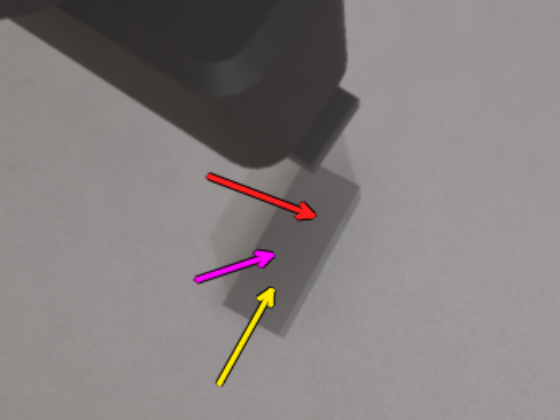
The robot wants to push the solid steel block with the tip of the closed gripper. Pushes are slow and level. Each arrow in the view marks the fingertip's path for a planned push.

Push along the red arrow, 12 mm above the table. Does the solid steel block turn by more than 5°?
Yes.
